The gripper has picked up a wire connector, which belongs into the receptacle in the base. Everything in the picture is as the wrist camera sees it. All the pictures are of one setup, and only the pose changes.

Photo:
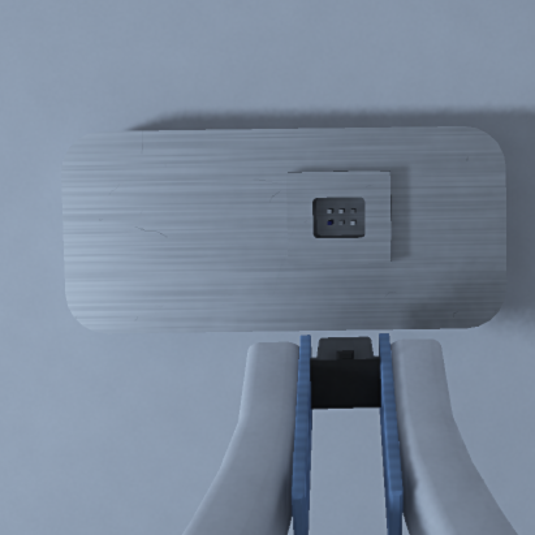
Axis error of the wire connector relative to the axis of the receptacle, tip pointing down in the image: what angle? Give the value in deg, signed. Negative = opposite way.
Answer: 0

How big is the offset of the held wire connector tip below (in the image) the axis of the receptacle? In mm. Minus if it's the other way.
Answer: +22

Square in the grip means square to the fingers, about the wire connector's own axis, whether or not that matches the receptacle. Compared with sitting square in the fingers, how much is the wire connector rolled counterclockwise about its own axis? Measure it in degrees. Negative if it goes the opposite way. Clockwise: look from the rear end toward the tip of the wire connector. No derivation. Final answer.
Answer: 0

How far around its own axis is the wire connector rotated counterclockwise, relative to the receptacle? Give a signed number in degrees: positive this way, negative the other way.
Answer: 0

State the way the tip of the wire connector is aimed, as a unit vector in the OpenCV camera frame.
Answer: [-0.06, -0.07, 1.00]

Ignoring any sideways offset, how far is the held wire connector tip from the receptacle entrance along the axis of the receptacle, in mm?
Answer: Can't tell exactly when looking along the axis: probably 5 to 22 mm. A look from the side would help.

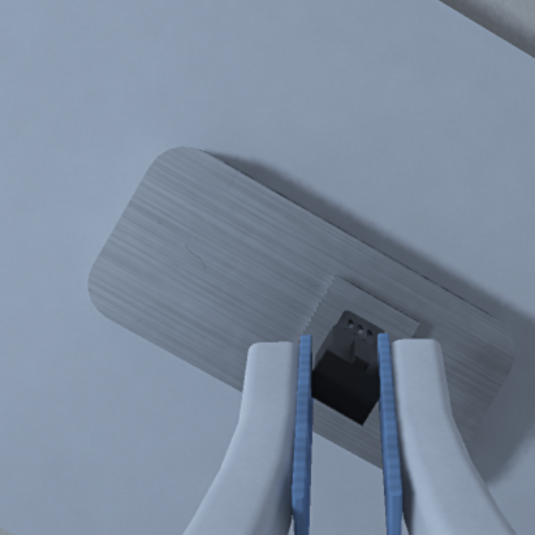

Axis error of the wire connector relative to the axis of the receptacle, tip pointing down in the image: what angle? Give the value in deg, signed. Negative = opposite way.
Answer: -5

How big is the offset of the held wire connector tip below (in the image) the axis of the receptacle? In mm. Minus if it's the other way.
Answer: -1

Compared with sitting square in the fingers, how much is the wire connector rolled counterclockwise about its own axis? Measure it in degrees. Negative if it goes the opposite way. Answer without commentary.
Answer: -32

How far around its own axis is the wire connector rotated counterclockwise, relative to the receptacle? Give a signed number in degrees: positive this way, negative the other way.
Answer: -1

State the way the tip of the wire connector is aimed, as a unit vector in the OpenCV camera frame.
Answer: [-0.03, -0.13, 0.99]

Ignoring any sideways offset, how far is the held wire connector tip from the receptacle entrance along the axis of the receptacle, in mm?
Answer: Can't tell exactly when looking along the axis: probably 16 to 34 mm. A look from the side would help.

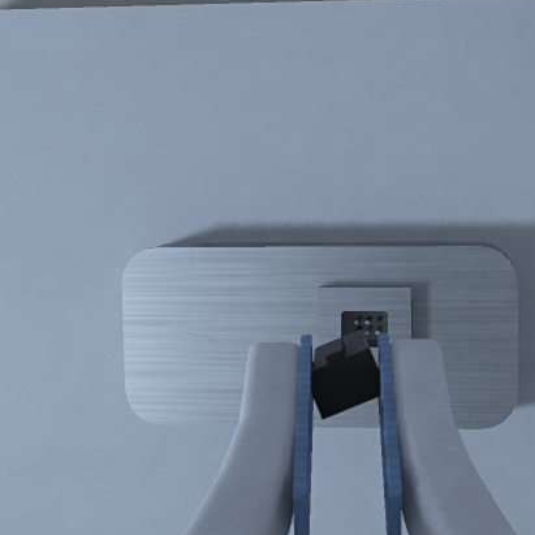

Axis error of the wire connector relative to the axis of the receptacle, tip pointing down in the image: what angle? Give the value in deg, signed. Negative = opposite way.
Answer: 0

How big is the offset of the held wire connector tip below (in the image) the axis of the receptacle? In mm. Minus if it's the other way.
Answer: 0

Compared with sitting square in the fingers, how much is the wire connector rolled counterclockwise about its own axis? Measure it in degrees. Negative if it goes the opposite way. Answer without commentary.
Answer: +21

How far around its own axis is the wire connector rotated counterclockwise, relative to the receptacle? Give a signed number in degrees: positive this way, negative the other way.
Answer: +21

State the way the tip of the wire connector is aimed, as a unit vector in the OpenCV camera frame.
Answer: [-0.06, -0.07, 1.00]

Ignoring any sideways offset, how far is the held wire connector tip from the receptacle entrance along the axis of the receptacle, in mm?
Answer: Can't tell exactly when looking along the axis: probably 21 to 40 mm. A look from the side would help.

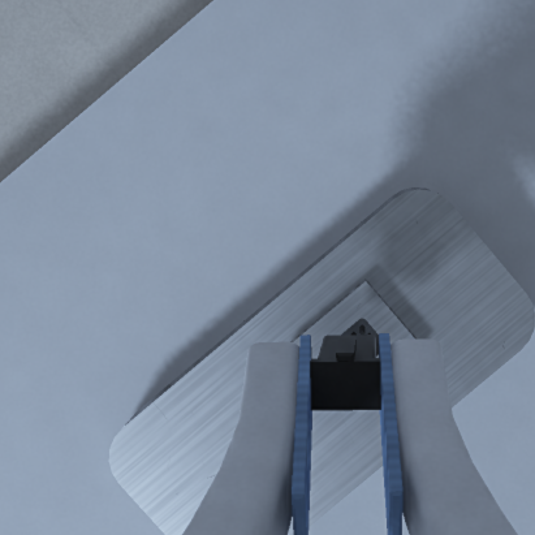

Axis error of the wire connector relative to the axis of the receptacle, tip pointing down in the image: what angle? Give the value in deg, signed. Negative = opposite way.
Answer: -1

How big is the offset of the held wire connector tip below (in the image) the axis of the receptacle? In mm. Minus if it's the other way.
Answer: -1

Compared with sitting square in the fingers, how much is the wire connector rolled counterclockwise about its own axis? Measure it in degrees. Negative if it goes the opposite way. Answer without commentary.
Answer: 0

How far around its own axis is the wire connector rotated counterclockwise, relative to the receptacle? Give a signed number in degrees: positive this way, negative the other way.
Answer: -39

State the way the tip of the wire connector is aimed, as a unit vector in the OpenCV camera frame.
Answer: [-0.02, -0.10, 0.99]

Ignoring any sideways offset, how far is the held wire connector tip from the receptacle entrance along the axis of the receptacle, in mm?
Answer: Can't tell exactly when looking along the axis: probably 7 to 24 mm. A look from the side would help.

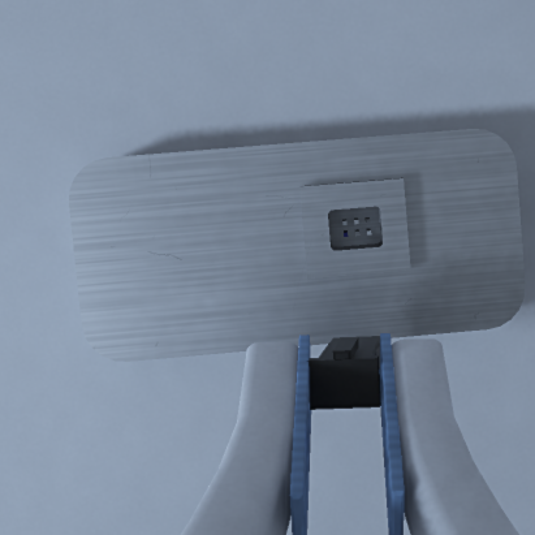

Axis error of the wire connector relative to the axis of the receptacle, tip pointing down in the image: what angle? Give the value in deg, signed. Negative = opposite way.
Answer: 0

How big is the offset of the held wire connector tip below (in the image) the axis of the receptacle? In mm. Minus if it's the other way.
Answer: +20

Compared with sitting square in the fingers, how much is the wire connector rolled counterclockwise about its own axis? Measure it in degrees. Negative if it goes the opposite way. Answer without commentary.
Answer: +2

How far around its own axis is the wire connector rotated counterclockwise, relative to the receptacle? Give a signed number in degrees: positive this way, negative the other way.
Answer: -2

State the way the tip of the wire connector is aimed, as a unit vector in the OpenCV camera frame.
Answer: [0.07, -0.07, 1.00]

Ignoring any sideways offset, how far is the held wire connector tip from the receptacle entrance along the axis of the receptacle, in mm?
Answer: Can't tell exactly when looking along the axis: probably 5 to 22 mm. A look from the side would help.

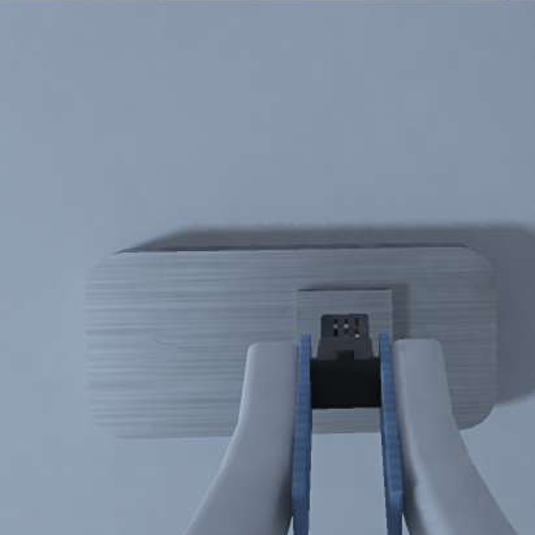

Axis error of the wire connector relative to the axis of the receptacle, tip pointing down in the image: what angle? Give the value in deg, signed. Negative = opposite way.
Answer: 0

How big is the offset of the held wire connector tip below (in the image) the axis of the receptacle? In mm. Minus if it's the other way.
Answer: 0

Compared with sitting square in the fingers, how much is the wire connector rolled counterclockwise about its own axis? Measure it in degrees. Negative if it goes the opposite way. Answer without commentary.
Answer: 0

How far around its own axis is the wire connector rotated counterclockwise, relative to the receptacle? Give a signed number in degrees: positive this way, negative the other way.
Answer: 0

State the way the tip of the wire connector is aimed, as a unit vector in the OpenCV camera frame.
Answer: [-0.06, -0.07, 1.00]

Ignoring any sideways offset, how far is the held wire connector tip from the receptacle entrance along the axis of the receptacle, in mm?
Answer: Can't tell exactly when looking along the axis: probably 18 to 37 mm. A look from the side would help.

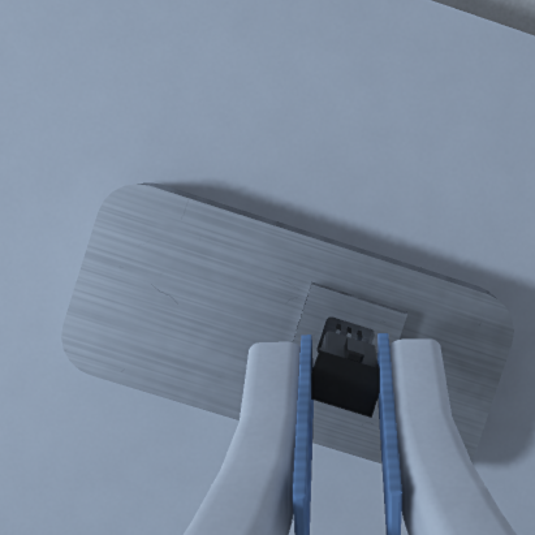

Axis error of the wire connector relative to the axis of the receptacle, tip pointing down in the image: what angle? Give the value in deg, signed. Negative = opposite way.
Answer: 0

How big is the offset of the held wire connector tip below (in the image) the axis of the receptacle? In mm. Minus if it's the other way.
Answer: 0

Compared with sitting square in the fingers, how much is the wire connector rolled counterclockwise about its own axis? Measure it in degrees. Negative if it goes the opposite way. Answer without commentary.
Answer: -19

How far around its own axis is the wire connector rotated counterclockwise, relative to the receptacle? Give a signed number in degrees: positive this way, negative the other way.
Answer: 0

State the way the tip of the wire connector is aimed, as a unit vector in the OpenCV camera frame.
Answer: [-0.05, -0.07, 1.00]

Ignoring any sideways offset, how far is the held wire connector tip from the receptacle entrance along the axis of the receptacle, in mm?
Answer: Can't tell exactly when looking along the axis: probably 9 to 27 mm. A look from the side would help.

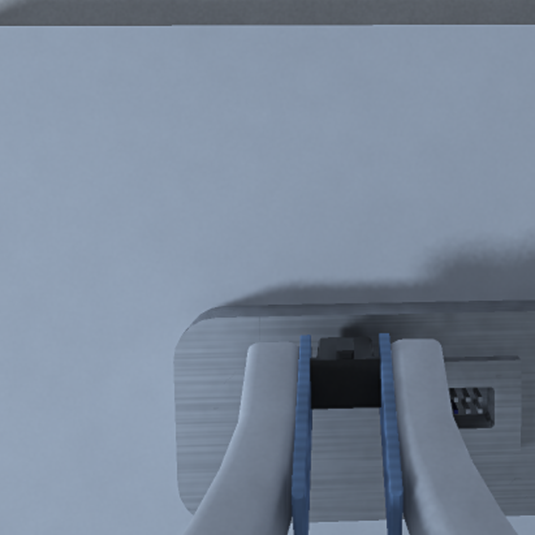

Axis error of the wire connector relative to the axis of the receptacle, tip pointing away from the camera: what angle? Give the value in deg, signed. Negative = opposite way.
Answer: +2

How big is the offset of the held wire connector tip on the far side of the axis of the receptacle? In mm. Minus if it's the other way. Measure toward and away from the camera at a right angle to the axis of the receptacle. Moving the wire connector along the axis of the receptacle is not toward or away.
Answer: -14

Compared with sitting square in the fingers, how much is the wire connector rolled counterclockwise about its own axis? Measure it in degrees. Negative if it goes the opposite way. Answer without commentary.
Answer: 0

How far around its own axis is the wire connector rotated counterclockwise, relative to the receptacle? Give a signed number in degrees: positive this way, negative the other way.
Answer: 0

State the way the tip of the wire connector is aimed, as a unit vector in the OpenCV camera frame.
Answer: [-0.06, -0.07, 1.00]

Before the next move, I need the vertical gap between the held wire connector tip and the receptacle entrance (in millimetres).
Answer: 0 mm
